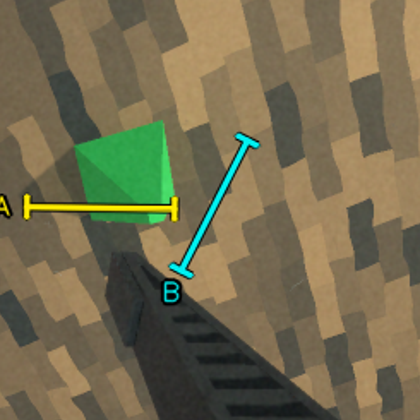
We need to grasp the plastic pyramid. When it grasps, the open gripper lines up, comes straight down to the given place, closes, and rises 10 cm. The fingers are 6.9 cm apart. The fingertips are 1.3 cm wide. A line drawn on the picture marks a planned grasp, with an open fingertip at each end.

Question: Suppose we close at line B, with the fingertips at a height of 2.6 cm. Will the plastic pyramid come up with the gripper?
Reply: No
